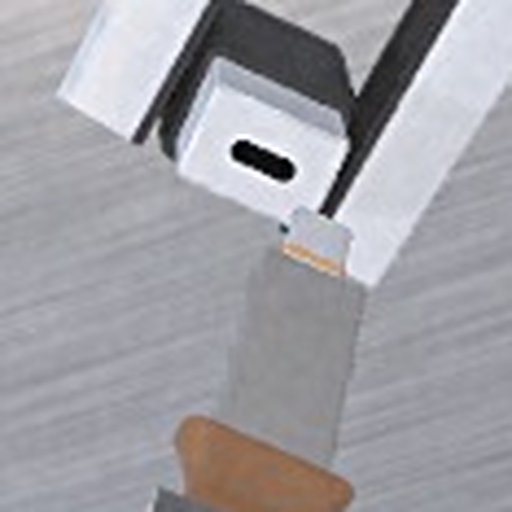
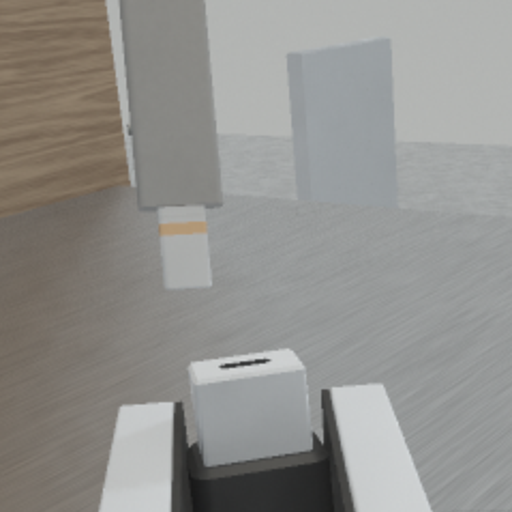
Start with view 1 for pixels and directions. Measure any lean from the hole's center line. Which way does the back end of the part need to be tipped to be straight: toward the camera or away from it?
The back end needs to be tipped toward the camera.

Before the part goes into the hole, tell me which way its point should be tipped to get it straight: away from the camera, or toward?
Away

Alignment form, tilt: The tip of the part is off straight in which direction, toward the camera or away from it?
The tip is off straight by 12° toward the camera.

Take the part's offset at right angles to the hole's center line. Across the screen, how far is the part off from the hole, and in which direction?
3.6 mm to the right

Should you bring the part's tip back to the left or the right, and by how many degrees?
The left, 13°

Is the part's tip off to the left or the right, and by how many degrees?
The right, 13°

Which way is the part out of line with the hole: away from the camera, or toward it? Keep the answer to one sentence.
It is out of line away from the camera.
